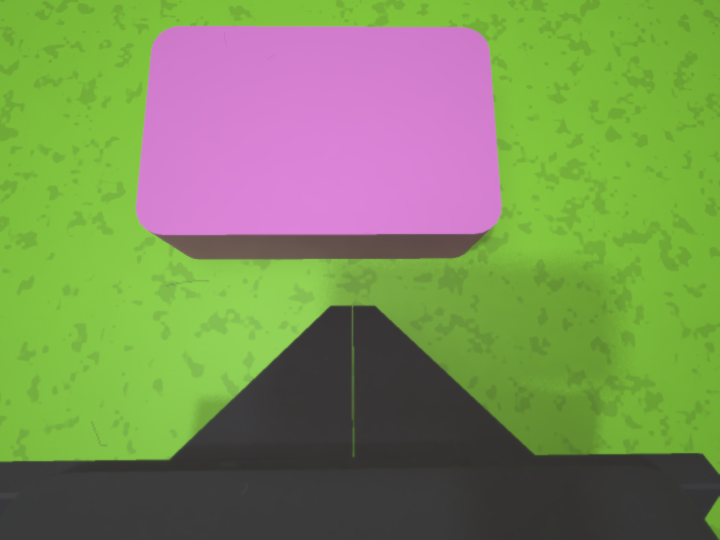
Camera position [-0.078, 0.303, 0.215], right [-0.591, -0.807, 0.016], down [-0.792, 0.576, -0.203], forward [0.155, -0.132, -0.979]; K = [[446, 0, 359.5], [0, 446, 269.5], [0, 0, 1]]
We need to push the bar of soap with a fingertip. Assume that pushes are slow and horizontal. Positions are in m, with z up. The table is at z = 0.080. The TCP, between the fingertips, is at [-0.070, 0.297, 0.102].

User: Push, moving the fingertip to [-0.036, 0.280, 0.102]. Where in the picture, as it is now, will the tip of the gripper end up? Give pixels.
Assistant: [330, 181]

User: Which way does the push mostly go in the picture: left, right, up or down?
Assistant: up

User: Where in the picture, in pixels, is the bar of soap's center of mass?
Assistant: [324, 149]

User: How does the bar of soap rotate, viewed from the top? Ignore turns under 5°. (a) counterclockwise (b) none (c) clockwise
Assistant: b

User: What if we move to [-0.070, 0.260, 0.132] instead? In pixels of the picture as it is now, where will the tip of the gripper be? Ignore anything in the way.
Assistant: [504, 199]

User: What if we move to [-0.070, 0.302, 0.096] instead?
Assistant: [337, 336]

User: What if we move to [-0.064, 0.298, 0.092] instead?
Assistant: [337, 311]
